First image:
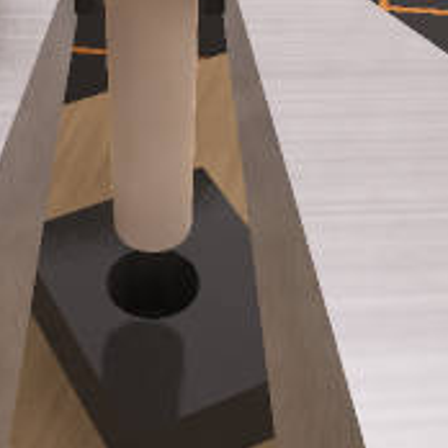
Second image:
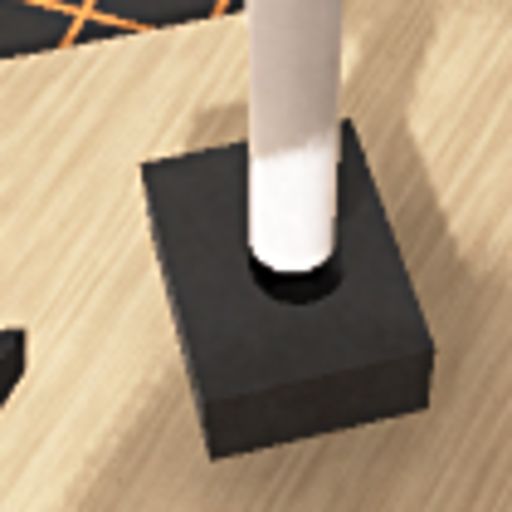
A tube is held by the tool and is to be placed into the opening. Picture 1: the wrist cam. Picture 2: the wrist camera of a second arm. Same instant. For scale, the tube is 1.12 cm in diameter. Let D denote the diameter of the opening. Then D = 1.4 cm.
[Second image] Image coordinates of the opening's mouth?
[298, 263]
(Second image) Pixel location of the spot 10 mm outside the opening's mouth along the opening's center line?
[297, 221]
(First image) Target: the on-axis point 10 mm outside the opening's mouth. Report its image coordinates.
[152, 238]
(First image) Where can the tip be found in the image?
[152, 221]
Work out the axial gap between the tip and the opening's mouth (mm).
10.3
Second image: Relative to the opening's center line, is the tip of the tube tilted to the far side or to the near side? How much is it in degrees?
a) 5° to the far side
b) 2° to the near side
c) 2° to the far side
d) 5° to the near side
d
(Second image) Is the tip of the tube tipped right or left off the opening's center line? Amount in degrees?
1° left
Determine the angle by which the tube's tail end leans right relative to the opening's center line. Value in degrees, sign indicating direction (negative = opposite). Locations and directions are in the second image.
1
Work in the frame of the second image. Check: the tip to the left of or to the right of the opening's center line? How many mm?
0.7 mm left
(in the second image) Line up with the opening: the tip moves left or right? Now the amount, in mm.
0.7 mm right
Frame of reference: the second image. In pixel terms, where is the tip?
[292, 238]
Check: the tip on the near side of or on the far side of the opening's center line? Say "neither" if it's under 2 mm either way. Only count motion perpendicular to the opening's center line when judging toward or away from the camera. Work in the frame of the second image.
Near side
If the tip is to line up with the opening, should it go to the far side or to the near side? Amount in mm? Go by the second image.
3.1 mm to the far side
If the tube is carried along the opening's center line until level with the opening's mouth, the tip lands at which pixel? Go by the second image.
[293, 281]
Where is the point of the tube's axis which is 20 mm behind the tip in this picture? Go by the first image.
[152, 130]
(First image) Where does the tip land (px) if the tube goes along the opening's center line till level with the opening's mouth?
[153, 266]
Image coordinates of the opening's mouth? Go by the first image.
[152, 282]
